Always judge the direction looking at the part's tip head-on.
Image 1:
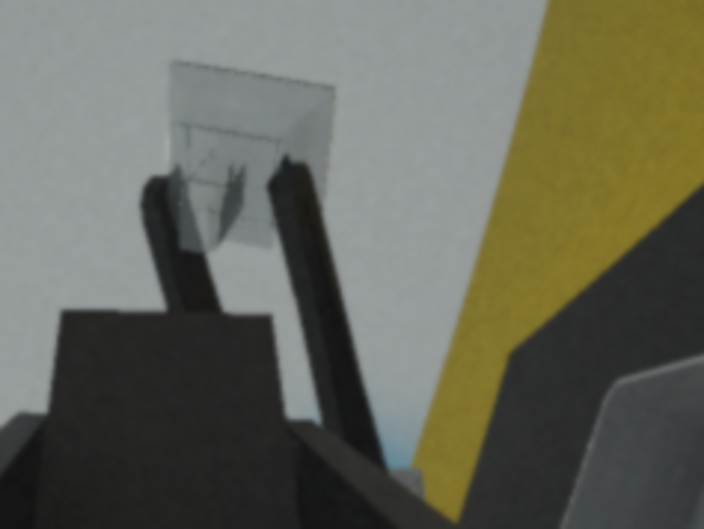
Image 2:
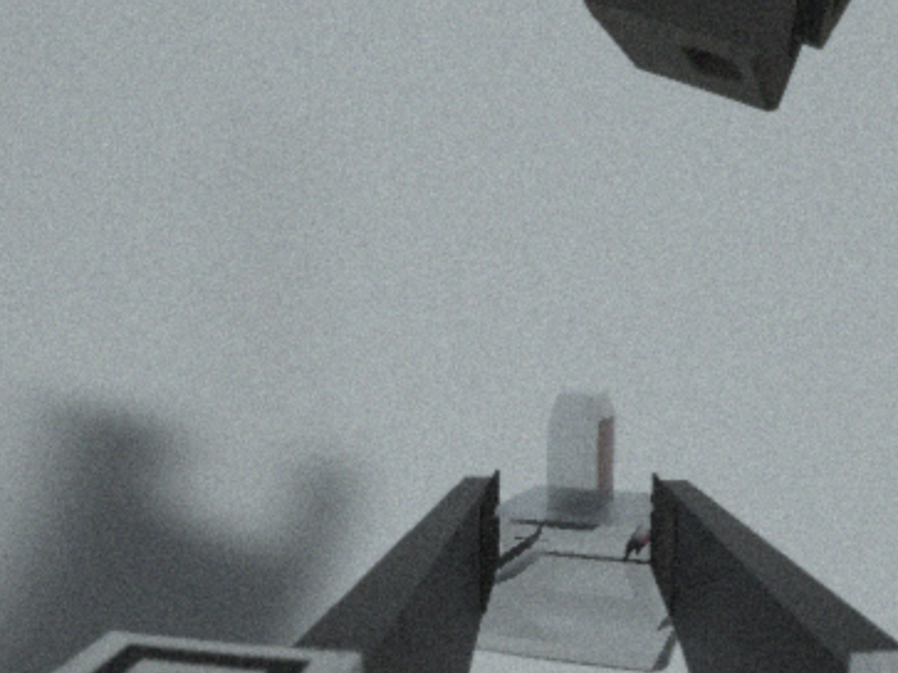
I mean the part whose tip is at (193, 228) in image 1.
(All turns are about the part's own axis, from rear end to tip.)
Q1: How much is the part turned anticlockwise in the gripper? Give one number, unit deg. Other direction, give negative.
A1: -17
